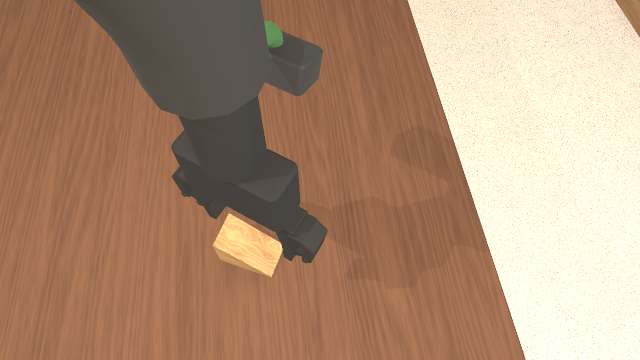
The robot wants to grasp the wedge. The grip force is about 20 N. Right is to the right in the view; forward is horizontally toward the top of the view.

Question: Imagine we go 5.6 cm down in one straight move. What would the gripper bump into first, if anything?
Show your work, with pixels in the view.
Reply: Path of the gripper's tip: (255, 229) to (262, 254)
Height above the table: 7.7 cm to 2.1 cm
After 4.1 cm, a finger hits the wedge at (220, 235).
Answer: The wedge
